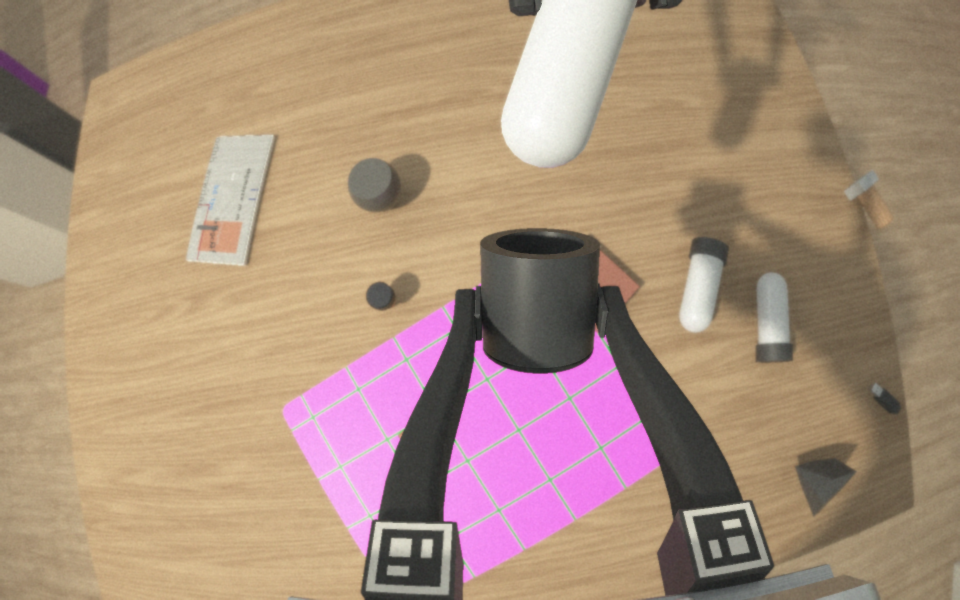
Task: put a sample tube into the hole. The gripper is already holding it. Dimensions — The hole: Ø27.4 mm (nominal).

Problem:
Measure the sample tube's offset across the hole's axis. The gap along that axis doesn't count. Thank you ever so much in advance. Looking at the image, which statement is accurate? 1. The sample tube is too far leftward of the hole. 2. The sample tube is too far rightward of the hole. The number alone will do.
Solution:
1
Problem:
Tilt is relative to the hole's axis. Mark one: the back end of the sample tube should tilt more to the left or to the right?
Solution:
left
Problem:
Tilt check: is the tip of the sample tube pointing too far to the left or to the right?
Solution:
left
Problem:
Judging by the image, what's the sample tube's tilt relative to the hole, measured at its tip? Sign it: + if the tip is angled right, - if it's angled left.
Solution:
-19°
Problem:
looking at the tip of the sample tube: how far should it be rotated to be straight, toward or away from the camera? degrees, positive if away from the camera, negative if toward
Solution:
+7°
